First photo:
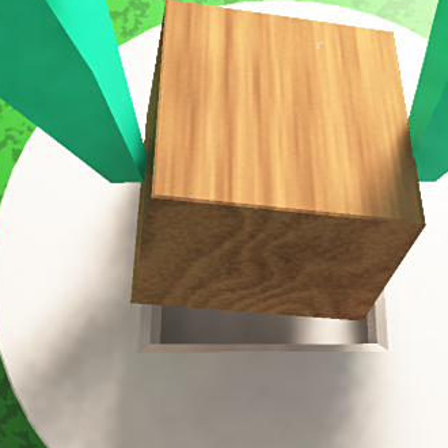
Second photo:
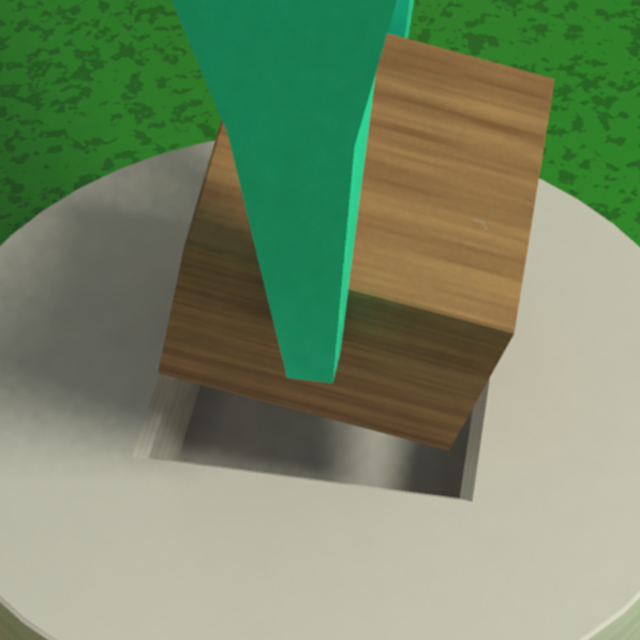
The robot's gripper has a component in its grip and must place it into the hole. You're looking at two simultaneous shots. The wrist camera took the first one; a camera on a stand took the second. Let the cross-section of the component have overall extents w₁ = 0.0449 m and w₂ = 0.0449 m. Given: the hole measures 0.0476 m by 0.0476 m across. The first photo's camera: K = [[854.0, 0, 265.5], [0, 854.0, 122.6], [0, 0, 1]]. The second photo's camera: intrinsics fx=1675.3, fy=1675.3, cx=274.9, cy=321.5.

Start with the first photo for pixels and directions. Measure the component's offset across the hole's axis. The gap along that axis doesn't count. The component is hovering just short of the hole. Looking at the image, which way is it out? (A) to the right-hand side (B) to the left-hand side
B

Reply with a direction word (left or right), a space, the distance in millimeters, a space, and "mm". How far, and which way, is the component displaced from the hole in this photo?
left 3.0 mm

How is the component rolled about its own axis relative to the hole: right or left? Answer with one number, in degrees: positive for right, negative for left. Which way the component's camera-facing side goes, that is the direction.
0

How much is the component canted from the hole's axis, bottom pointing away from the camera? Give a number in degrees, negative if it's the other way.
-13

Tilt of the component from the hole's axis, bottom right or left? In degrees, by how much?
Left, 14°
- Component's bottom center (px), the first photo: (247, 213)
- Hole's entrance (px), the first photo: (263, 232)
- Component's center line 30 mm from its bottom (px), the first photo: (280, 123)
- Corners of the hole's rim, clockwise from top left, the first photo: (160, 134), (366, 133), (378, 341), (148, 342)
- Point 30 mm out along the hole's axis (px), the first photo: (261, 179)
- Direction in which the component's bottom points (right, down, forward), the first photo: [-0.21, 0.62, 0.75]
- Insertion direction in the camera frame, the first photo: [0.01, 0.44, 0.90]
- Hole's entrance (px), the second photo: (328, 357)
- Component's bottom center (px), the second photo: (331, 290)
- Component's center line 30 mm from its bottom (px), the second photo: (371, 180)
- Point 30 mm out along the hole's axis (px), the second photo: (328, 214)
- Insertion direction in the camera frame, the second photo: [0.02, 0.72, 0.70]
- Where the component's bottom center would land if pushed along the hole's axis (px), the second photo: (331, 344)
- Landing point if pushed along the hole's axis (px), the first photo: (249, 232)

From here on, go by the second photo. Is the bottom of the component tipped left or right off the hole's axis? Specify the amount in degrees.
Left, 11°
